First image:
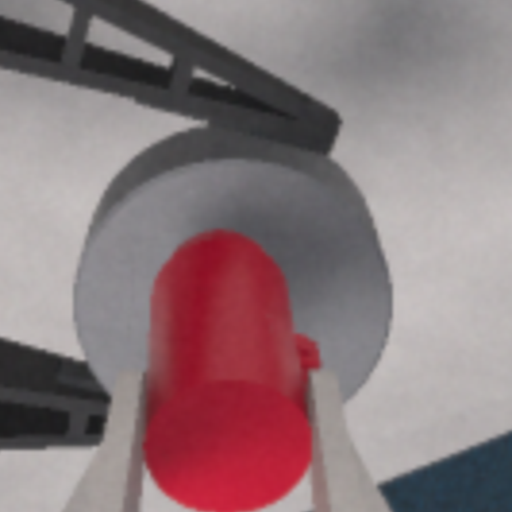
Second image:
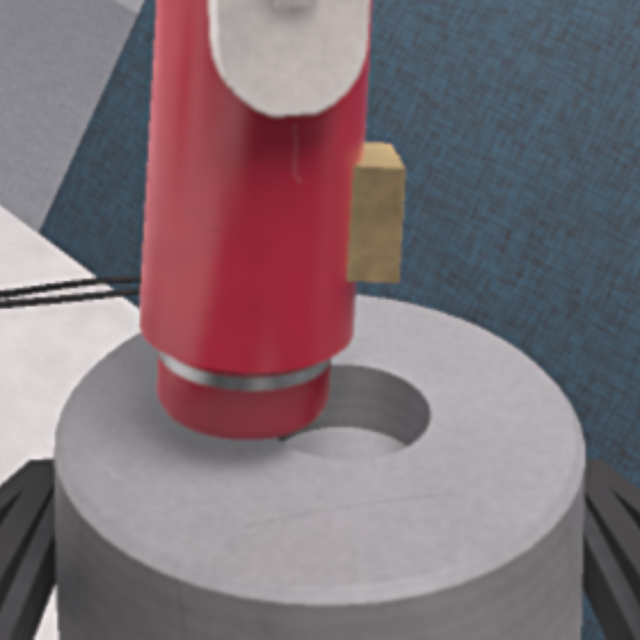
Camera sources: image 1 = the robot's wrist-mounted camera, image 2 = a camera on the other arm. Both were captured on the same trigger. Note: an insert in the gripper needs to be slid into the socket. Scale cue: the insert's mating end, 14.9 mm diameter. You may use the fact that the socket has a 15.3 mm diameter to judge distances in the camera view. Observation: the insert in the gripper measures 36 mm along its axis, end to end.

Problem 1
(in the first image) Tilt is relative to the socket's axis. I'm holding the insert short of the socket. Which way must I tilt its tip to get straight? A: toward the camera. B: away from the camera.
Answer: B

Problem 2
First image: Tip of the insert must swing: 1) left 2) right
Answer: 2

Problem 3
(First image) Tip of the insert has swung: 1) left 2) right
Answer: 1

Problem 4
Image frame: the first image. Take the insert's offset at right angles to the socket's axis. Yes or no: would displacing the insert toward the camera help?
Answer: No

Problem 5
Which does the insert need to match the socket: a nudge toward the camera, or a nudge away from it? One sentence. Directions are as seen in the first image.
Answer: It needs a nudge away from the camera.
